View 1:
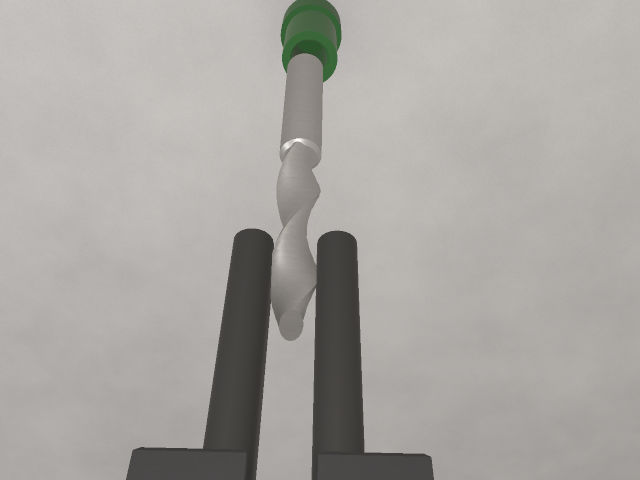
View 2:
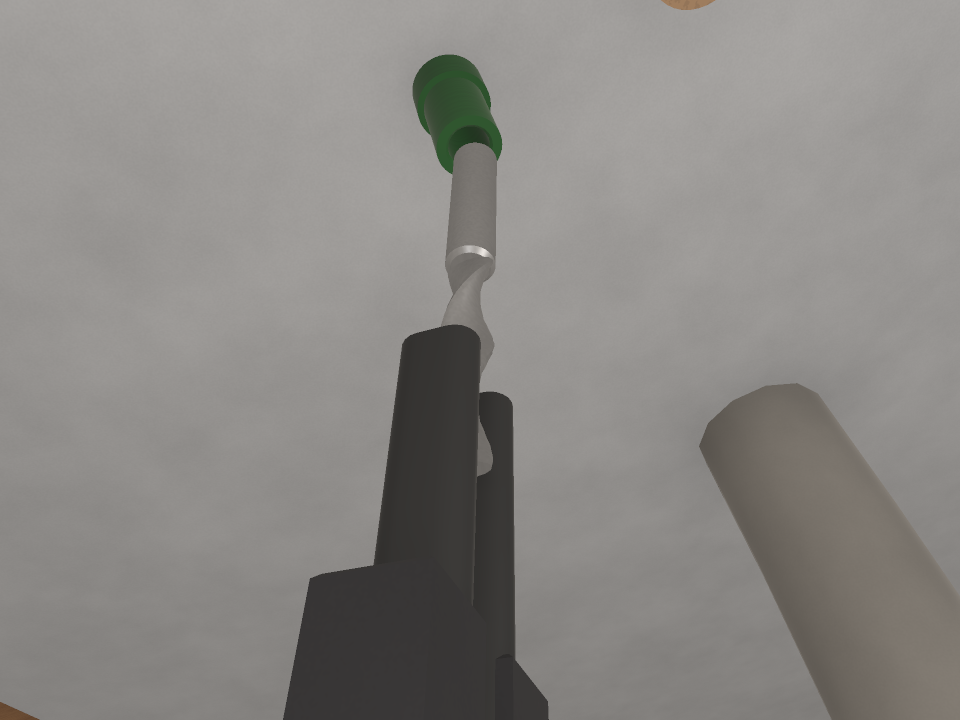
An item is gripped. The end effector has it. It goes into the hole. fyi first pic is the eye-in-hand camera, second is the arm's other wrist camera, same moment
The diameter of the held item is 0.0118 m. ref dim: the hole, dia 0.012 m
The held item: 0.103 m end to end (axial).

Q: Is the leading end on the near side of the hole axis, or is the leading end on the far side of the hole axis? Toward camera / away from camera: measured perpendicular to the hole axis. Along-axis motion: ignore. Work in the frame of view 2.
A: near side
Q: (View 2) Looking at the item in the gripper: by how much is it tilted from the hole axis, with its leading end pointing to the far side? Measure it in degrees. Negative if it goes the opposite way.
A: 0
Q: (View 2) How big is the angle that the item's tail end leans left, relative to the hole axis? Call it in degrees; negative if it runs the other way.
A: 13
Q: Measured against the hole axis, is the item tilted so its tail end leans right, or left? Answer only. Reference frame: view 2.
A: left
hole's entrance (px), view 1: [309, 59]
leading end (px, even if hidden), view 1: [305, 67]
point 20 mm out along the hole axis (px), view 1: [308, 79]
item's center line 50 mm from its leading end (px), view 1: [299, 166]
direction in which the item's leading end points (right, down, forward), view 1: [0.01, -0.73, 0.69]
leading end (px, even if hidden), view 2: [475, 159]
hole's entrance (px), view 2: [469, 147]
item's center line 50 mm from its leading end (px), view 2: [469, 278]
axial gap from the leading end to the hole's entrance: 0.0099 m
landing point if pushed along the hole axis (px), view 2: [469, 143]
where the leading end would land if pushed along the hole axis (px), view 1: [306, 58]
